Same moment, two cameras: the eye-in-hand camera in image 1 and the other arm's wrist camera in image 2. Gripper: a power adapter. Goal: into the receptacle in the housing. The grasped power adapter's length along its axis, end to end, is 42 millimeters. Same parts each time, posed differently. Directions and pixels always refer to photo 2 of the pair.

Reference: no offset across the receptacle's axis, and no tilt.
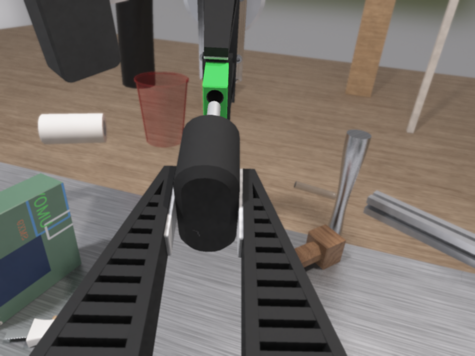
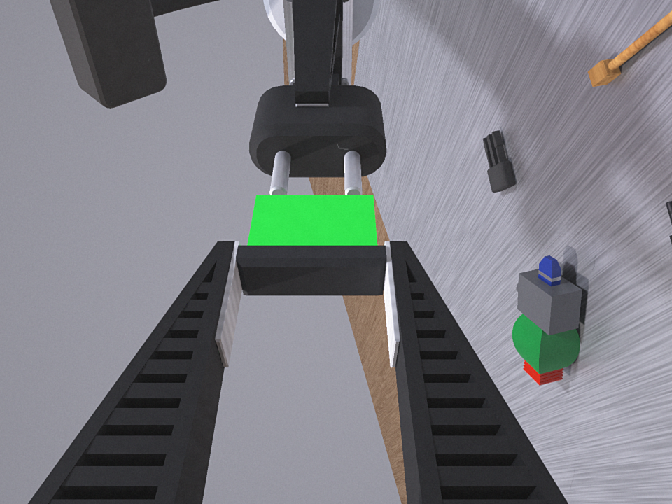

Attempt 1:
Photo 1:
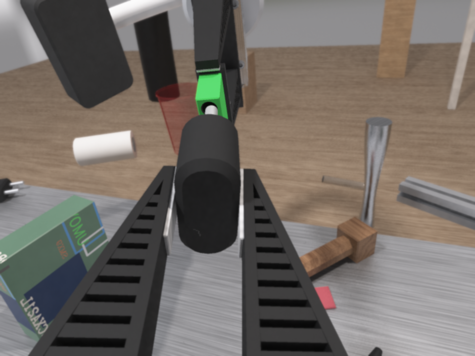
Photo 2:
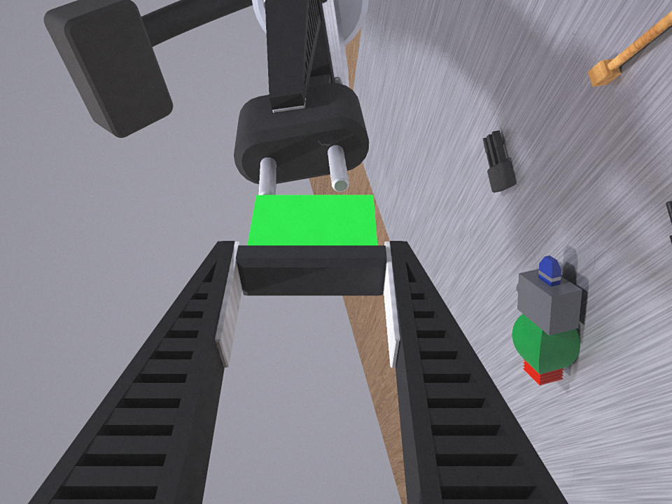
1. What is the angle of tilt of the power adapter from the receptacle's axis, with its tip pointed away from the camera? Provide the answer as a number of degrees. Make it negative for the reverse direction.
-3

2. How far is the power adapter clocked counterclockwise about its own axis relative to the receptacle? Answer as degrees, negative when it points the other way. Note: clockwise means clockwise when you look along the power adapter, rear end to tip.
-9

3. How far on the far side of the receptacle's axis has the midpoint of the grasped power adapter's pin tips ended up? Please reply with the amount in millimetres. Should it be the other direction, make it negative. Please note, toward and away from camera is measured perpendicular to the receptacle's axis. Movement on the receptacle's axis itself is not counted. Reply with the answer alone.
0.5
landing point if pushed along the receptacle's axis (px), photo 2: [302, 208]

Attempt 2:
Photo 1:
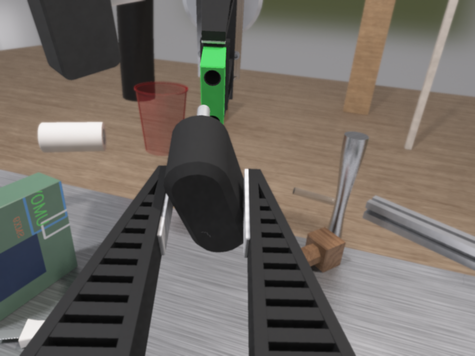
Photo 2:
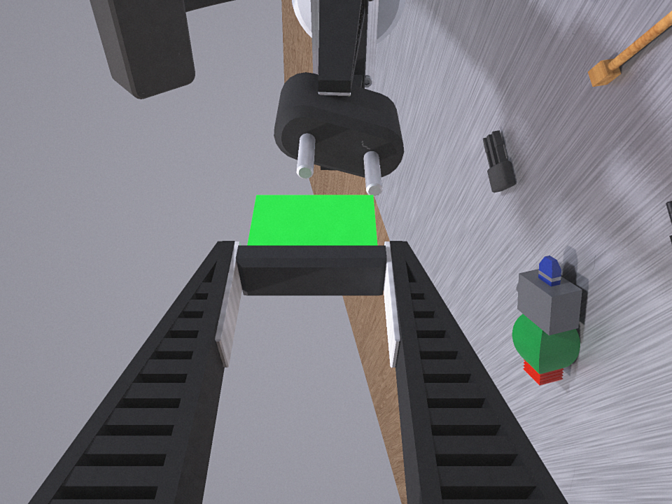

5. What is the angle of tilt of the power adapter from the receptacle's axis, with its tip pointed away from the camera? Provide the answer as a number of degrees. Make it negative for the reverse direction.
-2

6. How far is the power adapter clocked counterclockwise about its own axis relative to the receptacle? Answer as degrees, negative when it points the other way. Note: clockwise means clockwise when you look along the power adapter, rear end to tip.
17

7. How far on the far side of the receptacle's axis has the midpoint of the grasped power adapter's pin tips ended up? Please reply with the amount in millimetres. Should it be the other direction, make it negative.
0.2
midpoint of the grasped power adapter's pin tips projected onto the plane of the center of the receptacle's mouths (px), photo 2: [340, 209]

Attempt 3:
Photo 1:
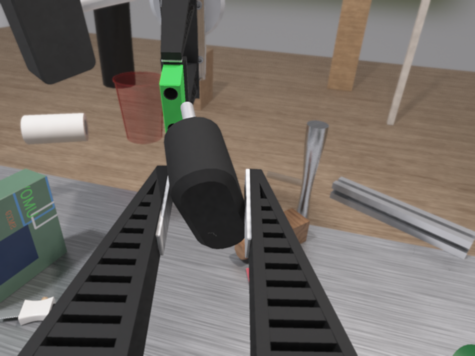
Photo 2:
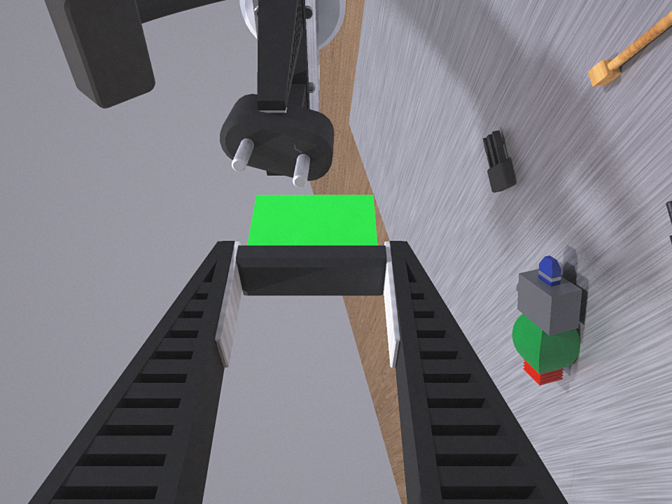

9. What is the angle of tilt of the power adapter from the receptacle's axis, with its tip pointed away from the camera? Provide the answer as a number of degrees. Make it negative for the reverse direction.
-10

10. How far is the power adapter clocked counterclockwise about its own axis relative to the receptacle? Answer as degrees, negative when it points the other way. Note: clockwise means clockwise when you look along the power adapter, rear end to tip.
16

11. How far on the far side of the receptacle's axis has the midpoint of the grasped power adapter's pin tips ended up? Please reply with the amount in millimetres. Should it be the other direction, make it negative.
14.1
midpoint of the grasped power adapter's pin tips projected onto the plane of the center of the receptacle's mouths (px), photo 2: [258, 242]
